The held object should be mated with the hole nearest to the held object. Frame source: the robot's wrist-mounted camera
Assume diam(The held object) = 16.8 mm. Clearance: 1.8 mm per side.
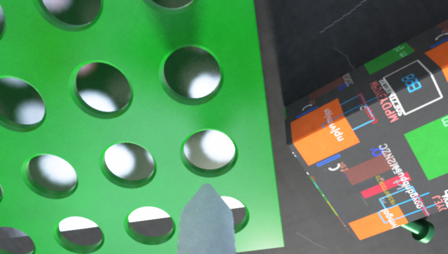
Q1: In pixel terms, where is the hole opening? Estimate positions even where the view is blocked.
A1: [209, 154]
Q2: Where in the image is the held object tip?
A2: [206, 188]
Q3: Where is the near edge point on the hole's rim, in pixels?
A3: [210, 131]
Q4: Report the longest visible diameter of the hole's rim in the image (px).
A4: 52 px
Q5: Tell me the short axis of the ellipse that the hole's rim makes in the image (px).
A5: 44 px
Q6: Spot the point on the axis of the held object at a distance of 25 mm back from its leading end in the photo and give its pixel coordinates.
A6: [206, 241]
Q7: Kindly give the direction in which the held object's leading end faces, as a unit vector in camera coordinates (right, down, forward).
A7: [-0.04, -0.48, 0.87]
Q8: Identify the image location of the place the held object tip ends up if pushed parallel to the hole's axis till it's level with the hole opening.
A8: [208, 160]
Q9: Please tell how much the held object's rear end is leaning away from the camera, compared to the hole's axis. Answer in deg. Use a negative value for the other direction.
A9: 0
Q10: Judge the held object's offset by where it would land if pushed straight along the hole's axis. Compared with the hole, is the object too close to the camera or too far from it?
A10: Too far
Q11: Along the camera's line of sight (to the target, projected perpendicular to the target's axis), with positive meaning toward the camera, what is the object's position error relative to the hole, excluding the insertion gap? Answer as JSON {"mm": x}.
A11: {"mm": -2.9}
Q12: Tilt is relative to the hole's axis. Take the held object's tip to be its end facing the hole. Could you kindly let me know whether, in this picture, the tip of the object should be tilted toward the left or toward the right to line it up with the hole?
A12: The tip should be tilted toward the right.
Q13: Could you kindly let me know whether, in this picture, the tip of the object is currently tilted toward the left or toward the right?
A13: The tip is tilted toward the left.
